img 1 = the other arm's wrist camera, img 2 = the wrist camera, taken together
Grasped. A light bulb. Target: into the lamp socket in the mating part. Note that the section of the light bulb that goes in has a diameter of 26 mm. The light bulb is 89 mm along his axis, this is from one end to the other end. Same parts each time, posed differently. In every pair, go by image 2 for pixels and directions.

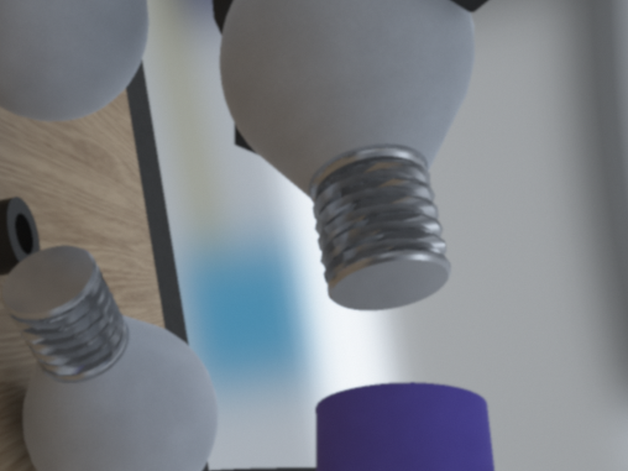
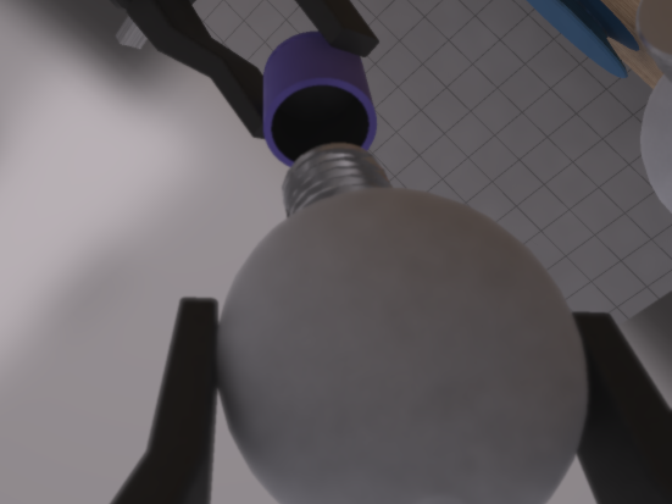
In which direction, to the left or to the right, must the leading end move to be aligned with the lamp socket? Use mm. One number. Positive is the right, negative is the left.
-2
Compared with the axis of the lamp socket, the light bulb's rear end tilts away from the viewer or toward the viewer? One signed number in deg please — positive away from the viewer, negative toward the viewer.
-5.8
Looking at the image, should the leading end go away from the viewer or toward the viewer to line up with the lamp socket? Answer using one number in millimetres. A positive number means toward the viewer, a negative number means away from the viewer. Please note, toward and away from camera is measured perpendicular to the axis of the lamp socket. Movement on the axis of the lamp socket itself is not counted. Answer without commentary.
1
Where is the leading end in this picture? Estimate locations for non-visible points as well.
x=333, y=187
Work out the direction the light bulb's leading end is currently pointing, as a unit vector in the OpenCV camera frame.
[0.03, -0.45, 0.89]

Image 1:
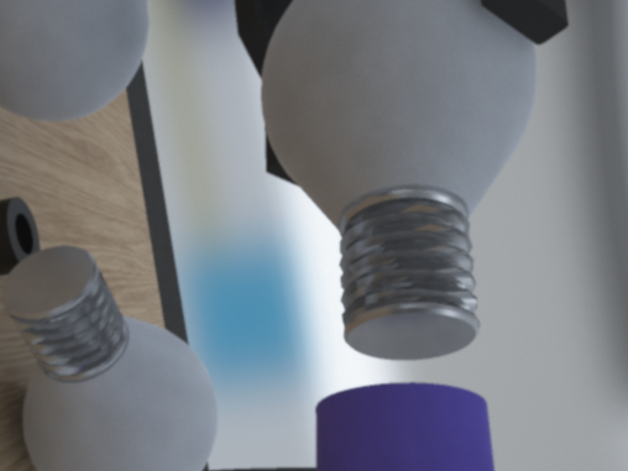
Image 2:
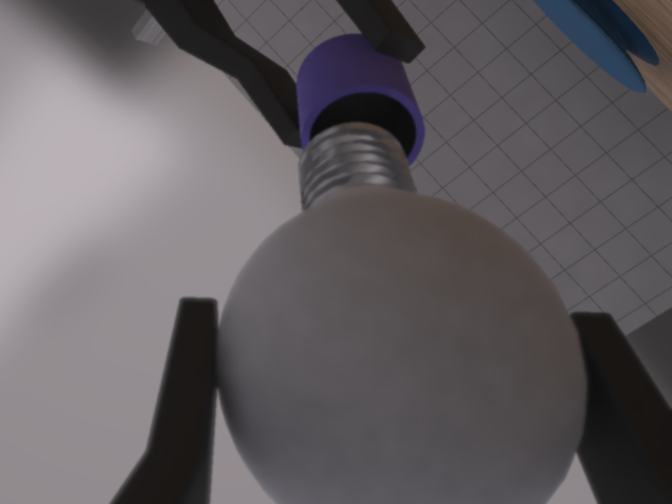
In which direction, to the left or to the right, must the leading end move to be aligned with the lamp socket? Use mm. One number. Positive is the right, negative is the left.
4
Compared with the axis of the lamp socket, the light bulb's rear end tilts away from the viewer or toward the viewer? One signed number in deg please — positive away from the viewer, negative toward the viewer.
0.0
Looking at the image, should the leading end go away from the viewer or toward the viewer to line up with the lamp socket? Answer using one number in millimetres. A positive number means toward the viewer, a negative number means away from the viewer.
-1
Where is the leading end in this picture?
x=351, y=165
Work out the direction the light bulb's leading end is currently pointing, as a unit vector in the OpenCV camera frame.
[0.09, -0.55, 0.83]

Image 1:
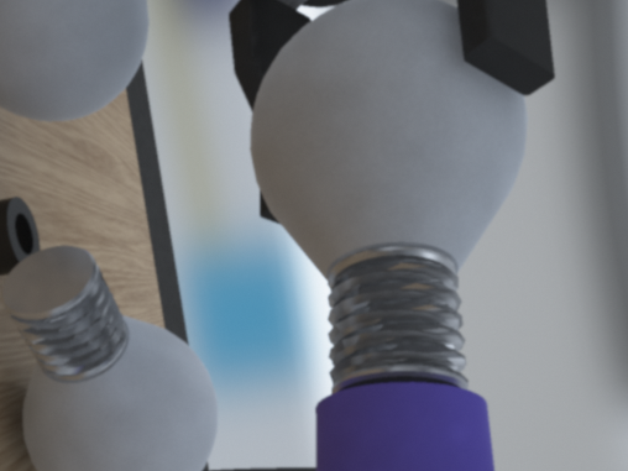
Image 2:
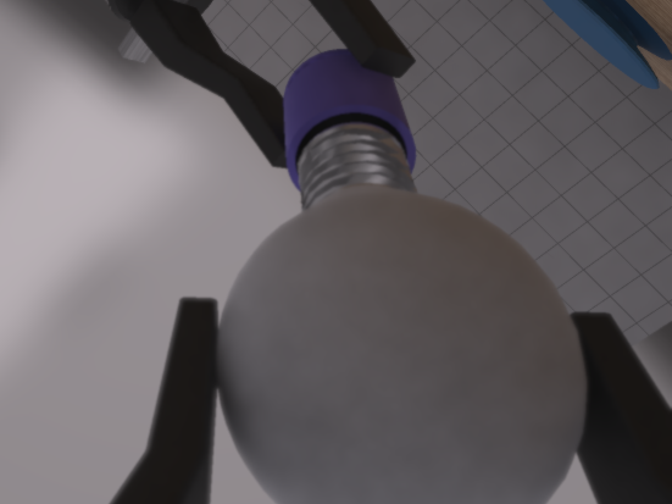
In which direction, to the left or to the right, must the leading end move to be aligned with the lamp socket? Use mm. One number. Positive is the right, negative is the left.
0
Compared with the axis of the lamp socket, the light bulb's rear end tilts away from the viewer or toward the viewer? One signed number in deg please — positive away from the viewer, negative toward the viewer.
0.0
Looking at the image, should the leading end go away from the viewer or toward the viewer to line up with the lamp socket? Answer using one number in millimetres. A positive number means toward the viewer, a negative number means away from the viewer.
0
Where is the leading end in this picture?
x=351, y=165
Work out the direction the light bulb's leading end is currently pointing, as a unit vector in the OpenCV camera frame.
[0.09, -0.55, 0.83]

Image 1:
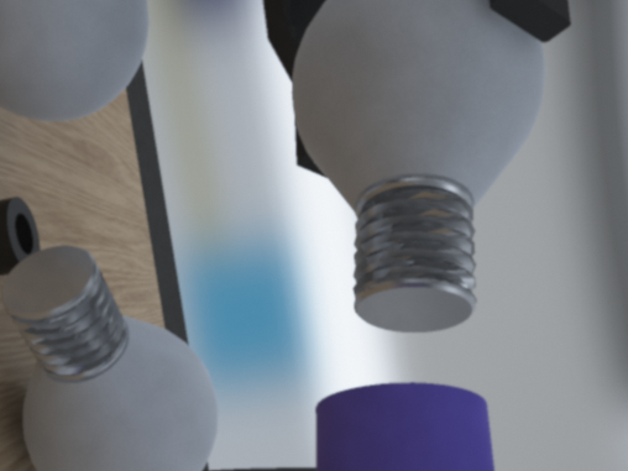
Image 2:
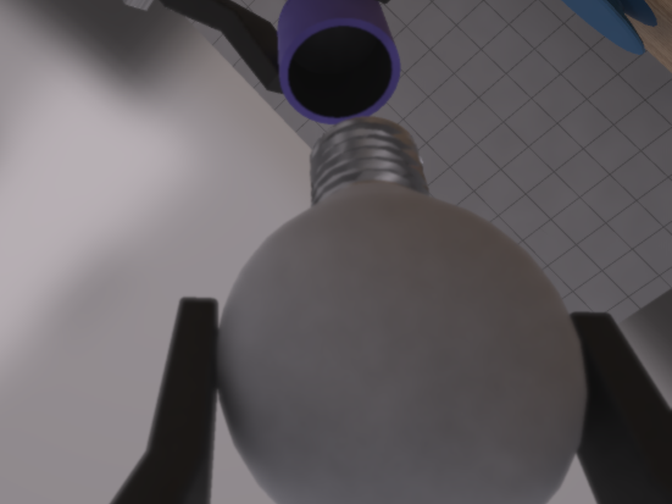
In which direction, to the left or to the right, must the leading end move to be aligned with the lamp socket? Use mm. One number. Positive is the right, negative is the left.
-2
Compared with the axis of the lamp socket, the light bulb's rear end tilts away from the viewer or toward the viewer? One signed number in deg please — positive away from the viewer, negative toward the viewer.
1.6
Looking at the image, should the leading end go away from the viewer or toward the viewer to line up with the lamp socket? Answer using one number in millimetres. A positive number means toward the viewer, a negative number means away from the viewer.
11
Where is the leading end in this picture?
x=364, y=158
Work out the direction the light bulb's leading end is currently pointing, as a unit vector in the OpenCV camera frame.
[0.14, -0.58, 0.81]
